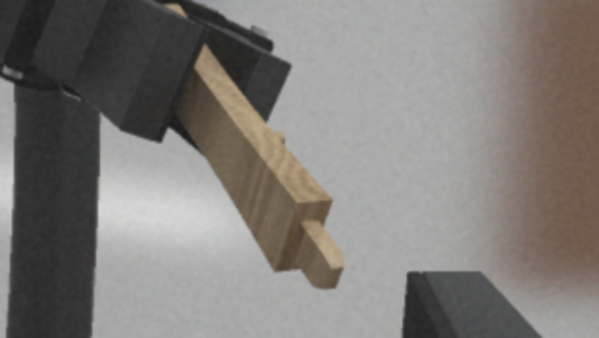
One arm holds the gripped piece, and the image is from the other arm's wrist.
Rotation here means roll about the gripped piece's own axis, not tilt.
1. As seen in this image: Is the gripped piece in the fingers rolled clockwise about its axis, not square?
no
